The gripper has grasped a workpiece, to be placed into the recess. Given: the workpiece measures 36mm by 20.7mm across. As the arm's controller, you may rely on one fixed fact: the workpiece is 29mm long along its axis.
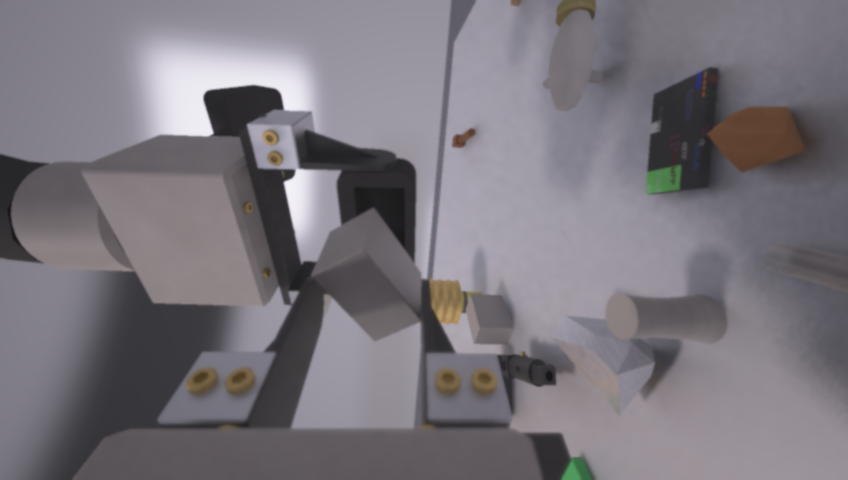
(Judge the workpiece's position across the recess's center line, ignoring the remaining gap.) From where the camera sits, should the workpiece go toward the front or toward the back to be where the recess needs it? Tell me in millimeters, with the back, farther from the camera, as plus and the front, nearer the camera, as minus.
-2.9 mm

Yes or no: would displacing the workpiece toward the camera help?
Yes

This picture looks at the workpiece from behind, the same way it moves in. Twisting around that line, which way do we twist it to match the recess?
Clockwise.

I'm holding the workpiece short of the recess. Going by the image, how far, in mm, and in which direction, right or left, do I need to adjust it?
0.7 mm, left

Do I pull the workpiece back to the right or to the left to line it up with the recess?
left

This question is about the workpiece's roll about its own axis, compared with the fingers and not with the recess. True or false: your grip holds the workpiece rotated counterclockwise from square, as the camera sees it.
True

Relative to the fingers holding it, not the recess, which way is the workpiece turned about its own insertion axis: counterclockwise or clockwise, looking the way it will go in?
Counterclockwise
